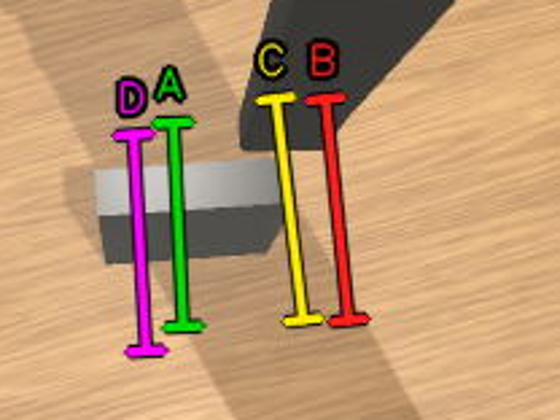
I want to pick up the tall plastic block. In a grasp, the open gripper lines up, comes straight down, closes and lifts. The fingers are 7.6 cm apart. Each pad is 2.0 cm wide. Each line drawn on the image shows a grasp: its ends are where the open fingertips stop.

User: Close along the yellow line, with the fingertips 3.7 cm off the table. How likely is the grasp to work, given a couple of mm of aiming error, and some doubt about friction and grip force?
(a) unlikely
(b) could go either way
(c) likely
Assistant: c
